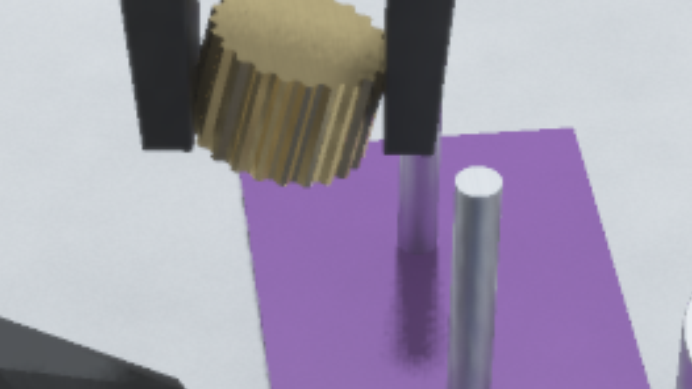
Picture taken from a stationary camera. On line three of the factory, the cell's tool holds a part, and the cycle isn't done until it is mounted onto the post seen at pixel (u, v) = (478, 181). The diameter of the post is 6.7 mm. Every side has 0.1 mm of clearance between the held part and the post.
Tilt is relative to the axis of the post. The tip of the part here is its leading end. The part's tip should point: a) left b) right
b

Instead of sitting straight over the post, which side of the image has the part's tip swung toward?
Left

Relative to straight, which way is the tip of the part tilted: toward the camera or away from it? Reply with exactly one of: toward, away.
toward

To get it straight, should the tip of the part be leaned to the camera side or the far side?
Lean it 5° to the far side.

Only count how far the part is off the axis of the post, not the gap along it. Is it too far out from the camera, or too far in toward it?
Too far out from the camera, 3.5 mm.

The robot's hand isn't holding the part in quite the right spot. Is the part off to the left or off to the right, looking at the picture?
It's off to the left.
